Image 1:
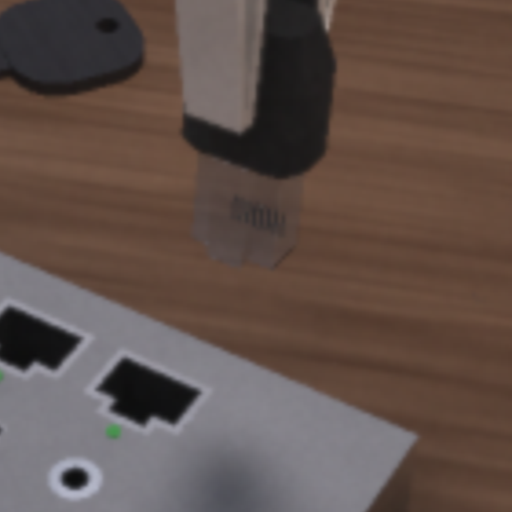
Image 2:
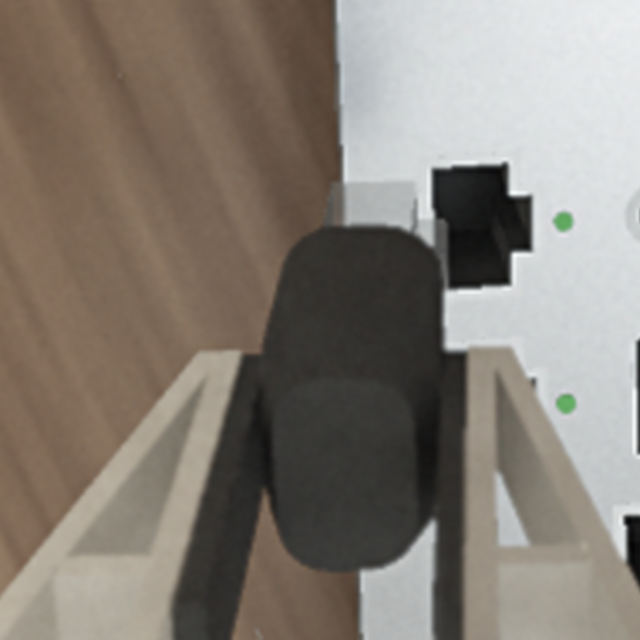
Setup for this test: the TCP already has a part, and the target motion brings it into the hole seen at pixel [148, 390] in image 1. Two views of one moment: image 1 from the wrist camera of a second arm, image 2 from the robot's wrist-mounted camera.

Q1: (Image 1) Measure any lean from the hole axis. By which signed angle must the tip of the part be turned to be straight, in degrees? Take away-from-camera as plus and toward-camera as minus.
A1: +7°
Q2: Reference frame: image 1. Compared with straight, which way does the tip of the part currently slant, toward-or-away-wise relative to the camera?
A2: Toward the camera
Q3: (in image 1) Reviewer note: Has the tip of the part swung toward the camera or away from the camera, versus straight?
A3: The tip has swung 7° toward the camera.
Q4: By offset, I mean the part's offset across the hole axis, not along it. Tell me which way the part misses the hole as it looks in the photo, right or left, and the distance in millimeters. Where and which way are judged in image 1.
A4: Right, 12 millimeters
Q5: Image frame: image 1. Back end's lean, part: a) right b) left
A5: a
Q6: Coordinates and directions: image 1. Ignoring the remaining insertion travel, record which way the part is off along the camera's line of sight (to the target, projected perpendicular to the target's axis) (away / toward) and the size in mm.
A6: Away, 5 mm
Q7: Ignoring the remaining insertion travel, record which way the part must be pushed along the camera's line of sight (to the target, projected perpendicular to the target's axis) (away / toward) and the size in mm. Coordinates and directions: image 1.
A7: Toward, 5 mm
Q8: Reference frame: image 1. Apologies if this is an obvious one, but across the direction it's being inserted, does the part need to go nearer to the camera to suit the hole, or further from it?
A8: nearer
